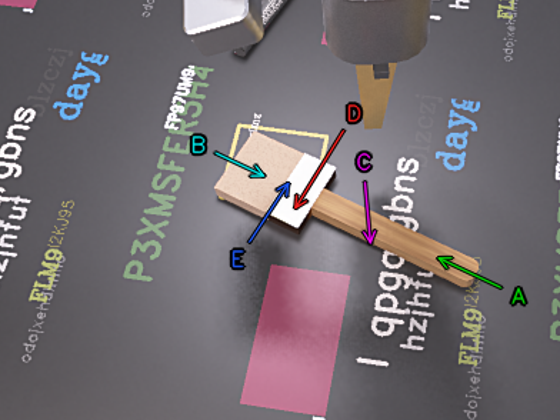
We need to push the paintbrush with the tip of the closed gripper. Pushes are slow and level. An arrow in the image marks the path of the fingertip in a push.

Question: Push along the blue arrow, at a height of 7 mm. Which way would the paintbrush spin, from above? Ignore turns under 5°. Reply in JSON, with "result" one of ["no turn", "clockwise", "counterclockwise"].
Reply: {"result": "clockwise"}
